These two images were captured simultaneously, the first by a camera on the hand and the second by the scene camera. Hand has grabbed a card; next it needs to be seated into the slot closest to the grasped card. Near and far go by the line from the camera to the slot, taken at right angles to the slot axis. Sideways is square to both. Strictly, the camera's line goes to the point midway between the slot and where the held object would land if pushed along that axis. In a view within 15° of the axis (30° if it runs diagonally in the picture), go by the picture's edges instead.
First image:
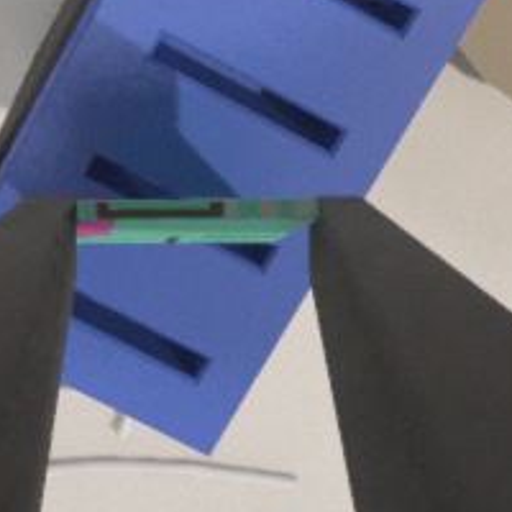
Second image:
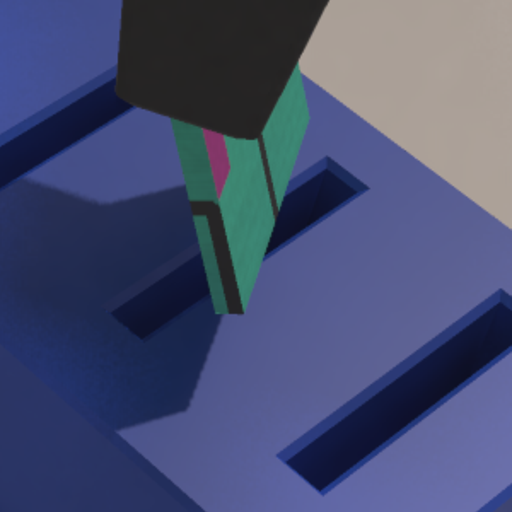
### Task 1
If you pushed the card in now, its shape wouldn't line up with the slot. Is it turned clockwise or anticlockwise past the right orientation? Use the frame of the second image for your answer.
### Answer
It's turned anticlockwise past it.

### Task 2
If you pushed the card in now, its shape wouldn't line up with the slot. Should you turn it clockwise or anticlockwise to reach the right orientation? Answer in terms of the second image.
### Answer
Turn it clockwise.

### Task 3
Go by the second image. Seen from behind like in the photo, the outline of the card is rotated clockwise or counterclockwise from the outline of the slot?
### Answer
counterclockwise

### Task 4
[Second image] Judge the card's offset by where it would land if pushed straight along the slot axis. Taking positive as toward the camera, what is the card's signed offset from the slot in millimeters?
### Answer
+0.7 mm

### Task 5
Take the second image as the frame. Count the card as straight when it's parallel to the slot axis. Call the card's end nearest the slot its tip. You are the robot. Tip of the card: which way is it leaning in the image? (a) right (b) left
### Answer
a

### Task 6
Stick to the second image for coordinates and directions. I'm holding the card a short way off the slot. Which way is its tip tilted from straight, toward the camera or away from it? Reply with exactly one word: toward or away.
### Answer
toward

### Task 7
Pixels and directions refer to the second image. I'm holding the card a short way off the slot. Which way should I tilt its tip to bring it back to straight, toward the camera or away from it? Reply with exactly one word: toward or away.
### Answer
away

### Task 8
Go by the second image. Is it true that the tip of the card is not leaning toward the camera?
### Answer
No

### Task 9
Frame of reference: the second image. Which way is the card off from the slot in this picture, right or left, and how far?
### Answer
Right, 1.1 mm

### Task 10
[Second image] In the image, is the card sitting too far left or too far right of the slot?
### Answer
Right

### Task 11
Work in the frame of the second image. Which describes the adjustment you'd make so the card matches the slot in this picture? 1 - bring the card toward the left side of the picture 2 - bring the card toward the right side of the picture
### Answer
1
